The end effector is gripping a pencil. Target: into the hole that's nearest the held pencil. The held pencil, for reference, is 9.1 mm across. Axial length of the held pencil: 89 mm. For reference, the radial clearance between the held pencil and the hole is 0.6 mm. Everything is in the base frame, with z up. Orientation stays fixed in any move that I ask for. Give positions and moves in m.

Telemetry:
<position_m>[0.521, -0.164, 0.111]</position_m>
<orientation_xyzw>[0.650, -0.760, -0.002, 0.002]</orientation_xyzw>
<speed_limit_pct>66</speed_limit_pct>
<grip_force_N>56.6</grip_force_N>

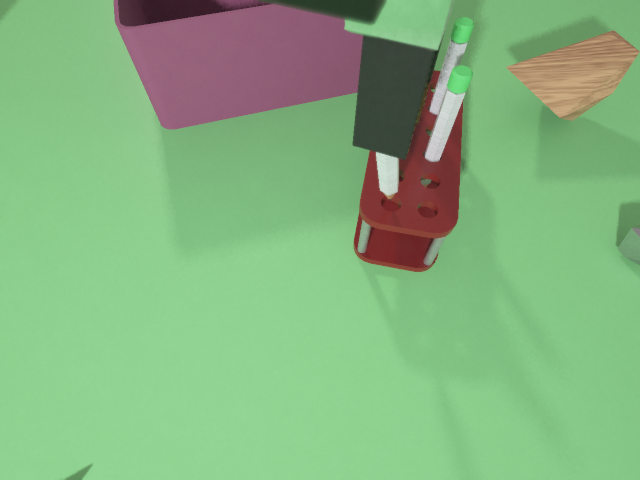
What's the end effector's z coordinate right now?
0.111
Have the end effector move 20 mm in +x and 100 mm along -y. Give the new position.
[0.541, -0.264, 0.111]
